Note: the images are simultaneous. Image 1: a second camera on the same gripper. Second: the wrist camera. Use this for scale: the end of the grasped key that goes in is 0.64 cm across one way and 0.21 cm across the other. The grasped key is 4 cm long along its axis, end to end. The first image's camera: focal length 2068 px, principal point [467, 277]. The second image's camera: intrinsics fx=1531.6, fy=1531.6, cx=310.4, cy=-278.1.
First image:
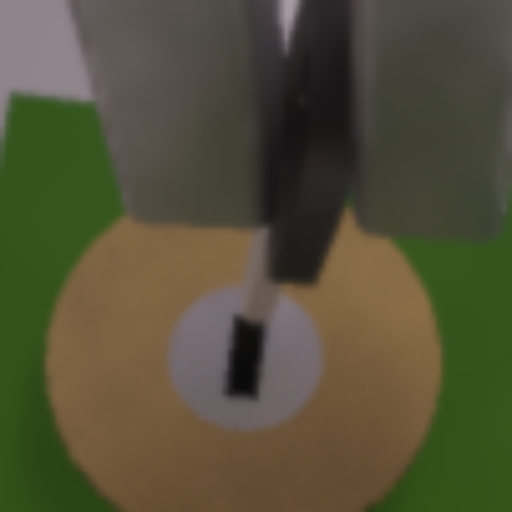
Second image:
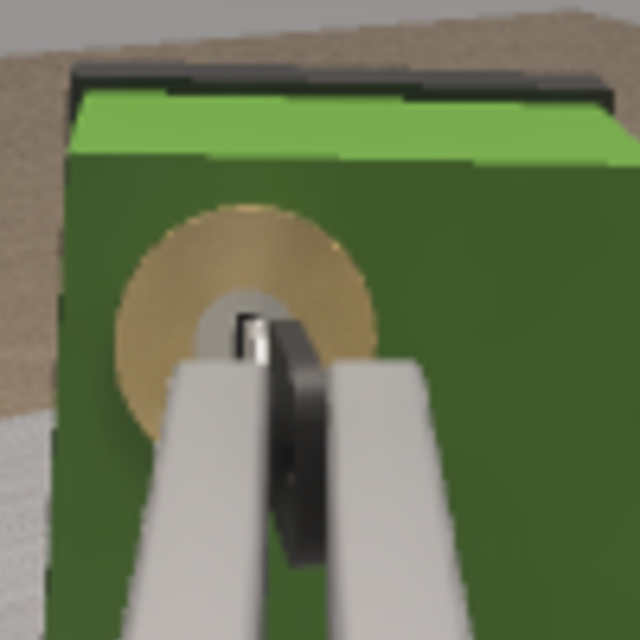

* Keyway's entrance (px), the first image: [245, 356]
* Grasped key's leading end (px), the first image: [254, 298]
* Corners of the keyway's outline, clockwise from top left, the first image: [234, 314], [267, 318], [257, 400], [223, 396]
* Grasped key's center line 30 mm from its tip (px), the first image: [314, 120]
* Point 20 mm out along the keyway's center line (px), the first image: [251, 261]
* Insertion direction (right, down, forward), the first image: [-0.12, 0.37, 0.92]
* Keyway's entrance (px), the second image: [246, 341]
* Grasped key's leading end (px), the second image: [250, 333]
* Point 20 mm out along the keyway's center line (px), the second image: [252, 414]
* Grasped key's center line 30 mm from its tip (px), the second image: [294, 437]
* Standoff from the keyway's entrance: 5.2 mm
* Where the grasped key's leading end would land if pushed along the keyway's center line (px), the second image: [248, 316]
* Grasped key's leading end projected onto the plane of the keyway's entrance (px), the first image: [252, 322]

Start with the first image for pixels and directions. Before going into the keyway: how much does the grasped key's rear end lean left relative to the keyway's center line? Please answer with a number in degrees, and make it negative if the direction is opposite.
-6

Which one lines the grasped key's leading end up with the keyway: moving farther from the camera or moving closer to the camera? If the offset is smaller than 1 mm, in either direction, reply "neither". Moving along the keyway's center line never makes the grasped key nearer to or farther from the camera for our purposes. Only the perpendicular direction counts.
Closer

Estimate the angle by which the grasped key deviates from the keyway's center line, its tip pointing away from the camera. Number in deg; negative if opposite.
-2

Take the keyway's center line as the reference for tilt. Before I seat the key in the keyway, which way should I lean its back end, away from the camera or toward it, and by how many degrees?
Toward the camera, by 2 degrees.
